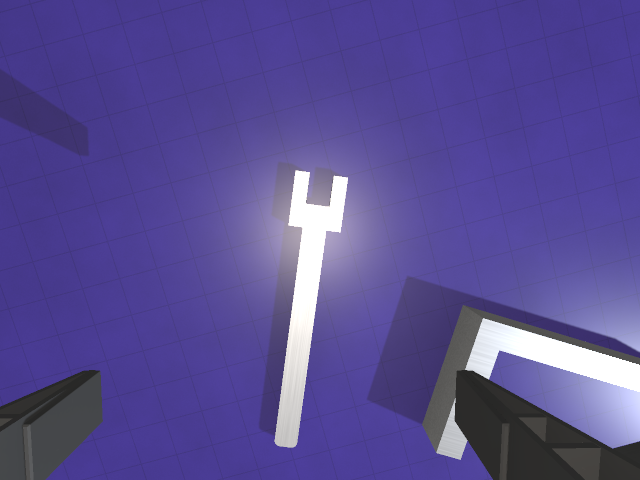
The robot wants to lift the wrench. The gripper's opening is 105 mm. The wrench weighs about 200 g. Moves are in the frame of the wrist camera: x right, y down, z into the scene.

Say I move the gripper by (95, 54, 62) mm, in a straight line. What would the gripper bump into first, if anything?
Nothing

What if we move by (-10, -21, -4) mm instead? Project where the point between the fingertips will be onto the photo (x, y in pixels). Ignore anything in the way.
(243, 329)

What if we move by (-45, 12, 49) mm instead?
(188, 376)

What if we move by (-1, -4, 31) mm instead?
(286, 351)

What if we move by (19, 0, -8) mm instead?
(343, 406)
